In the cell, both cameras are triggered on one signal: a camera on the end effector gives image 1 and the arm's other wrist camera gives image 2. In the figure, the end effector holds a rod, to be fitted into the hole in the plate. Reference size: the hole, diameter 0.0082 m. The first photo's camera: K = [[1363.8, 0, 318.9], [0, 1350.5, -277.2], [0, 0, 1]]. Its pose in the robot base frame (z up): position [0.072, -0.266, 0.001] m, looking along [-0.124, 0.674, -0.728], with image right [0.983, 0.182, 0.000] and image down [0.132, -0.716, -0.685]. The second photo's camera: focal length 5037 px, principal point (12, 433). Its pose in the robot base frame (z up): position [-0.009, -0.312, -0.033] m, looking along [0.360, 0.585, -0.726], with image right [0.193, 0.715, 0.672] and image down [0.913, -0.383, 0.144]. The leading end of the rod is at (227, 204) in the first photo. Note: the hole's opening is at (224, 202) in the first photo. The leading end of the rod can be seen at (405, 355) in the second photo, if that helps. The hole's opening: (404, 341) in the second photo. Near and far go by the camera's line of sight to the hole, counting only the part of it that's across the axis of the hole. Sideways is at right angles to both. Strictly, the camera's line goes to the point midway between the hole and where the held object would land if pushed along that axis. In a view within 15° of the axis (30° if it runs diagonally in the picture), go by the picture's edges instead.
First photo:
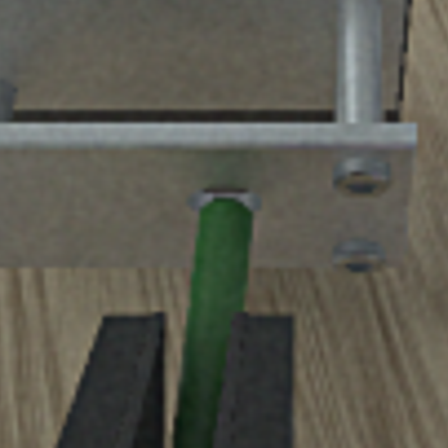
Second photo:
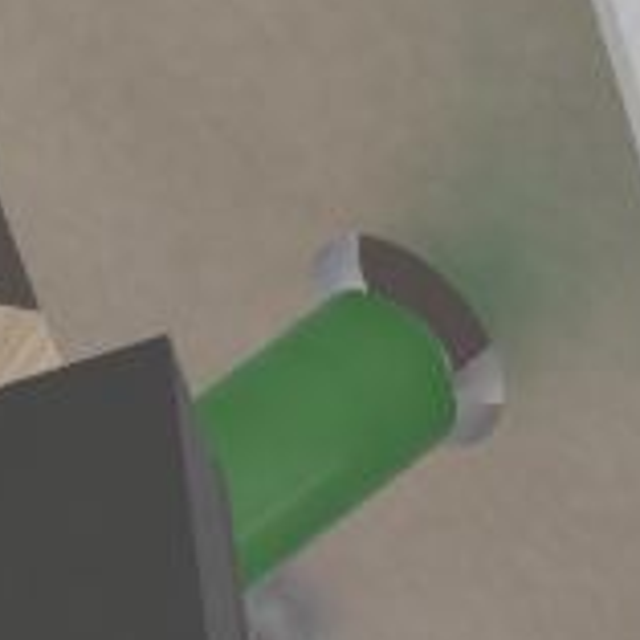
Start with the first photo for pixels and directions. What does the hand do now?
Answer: Swing the rod's rear end 3° right, pivoting on its tip. Then push it straight in.
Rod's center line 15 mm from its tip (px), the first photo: (212, 346)
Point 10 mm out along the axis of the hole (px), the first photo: (220, 294)
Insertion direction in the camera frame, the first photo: [0.00, -0.73, 0.69]
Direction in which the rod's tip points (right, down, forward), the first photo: [0.06, -0.73, 0.68]
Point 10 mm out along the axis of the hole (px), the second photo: (206, 510)
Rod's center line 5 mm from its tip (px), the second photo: (305, 430)
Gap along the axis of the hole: 0 mm
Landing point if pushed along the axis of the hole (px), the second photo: (410, 351)
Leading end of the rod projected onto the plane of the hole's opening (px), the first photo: (227, 202)
